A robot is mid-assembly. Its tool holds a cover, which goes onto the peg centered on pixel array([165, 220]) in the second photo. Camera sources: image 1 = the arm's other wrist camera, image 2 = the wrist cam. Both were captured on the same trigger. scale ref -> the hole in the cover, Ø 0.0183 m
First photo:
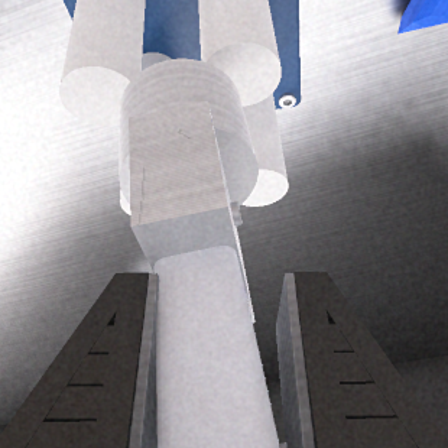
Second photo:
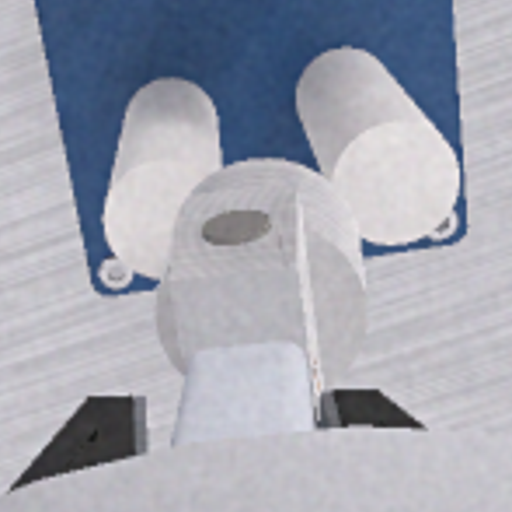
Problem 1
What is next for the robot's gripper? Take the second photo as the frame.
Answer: Swing the cover's back end 5° right and 5° toward the camera, pivoting on its leading end. Shift the cover 12.8 mm left and 1.2 mm toward the camera. Then slide it straight on.
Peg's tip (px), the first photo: (241, 76)
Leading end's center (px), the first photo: (181, 111)
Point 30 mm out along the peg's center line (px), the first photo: (255, 188)
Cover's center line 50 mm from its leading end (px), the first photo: (211, 346)
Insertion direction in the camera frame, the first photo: [-0.07, -0.83, 0.56]
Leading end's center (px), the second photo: (264, 247)
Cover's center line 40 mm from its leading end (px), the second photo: (254, 417)
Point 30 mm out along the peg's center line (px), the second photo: (159, 301)
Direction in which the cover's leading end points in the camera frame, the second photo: [0.12, -0.49, 0.87]
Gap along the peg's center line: 10.5 mm
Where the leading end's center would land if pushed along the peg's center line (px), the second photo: (259, 222)
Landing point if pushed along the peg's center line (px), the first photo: (181, 76)
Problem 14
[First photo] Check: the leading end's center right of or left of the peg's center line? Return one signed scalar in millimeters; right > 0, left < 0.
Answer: -12.9
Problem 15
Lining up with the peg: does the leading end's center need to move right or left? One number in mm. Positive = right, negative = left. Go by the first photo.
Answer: +12.9
